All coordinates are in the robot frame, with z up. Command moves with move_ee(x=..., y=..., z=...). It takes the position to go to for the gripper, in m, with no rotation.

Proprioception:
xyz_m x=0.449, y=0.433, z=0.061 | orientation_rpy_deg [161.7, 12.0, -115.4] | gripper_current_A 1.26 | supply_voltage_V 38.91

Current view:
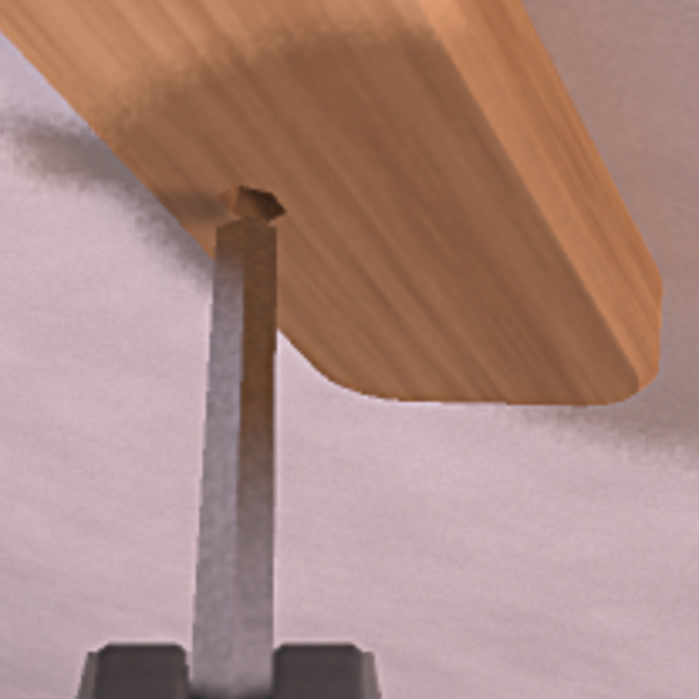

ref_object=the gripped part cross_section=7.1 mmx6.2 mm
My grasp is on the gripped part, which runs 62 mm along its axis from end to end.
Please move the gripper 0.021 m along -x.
move_ee(x=0.428, y=0.433, z=0.061)
